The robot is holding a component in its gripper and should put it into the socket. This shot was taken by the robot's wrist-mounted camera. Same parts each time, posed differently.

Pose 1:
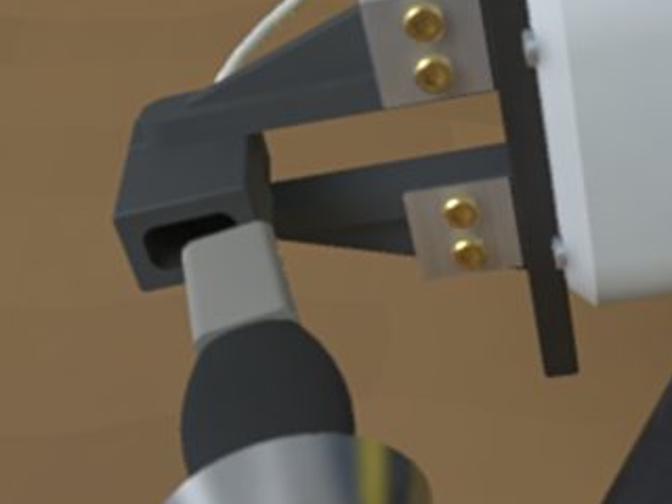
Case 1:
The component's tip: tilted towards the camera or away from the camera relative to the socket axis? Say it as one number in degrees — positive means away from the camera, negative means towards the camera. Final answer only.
+4
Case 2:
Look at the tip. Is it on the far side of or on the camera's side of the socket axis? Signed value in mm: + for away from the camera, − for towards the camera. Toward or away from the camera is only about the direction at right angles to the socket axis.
-6
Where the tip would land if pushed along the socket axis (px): [232, 207]

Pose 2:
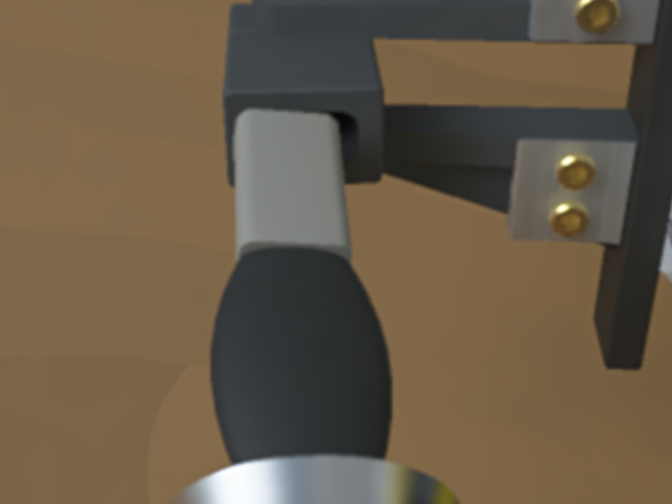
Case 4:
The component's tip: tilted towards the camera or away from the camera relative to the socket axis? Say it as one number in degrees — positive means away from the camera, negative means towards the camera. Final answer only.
-16
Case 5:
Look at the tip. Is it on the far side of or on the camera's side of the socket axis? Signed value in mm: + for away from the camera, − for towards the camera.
-4
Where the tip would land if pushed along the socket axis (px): [285, 115]

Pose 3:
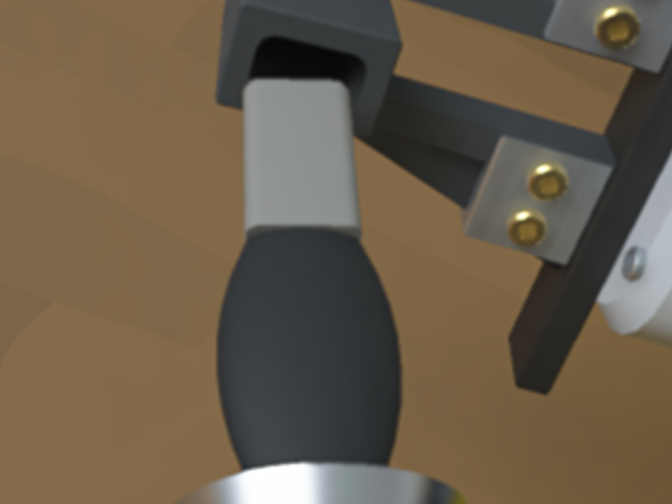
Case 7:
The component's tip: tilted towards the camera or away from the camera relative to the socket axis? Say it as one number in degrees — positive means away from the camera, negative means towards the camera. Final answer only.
-21
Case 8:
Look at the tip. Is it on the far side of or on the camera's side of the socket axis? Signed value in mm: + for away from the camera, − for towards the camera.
+1
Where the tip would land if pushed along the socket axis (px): [294, 85]

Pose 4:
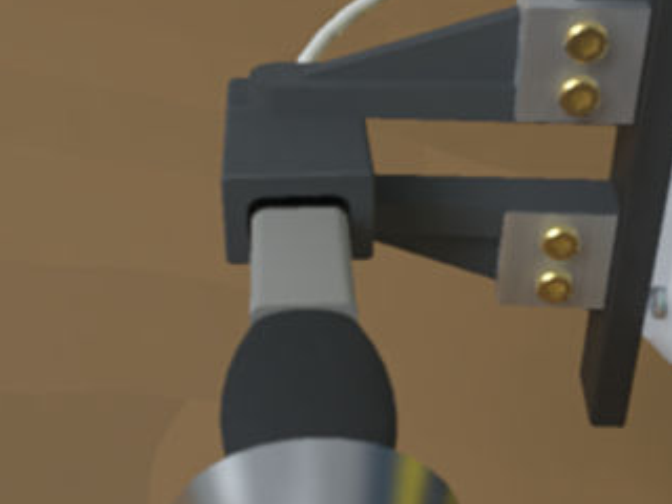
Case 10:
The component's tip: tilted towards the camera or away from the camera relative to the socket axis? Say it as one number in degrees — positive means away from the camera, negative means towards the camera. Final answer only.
0
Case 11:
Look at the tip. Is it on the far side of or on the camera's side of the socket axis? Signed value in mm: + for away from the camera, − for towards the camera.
0
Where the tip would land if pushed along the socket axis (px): [299, 220]

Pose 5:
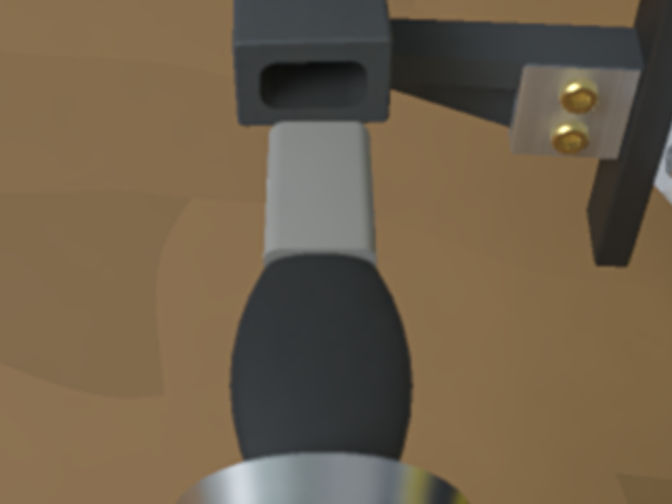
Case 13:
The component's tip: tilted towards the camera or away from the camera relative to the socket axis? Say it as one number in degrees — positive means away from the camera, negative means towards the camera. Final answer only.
0
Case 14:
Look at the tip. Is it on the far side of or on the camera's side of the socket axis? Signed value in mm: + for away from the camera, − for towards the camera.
+1
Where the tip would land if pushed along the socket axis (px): [316, 93]

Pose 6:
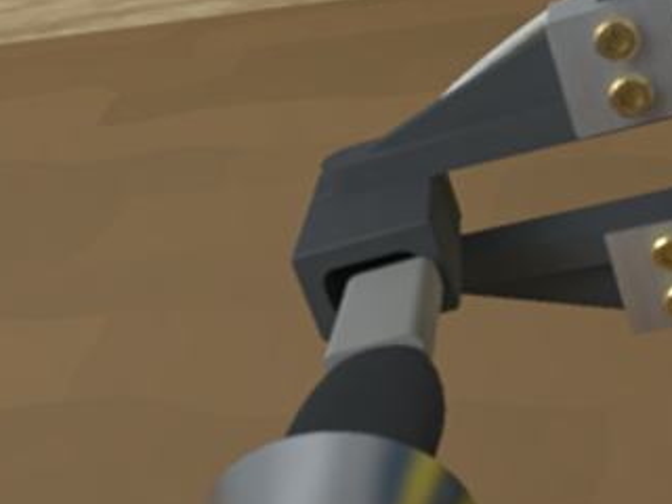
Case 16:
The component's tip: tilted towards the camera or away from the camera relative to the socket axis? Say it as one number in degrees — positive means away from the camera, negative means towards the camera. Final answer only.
0
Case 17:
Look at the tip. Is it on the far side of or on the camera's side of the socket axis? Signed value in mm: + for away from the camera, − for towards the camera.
-1
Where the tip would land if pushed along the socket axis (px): [395, 283]
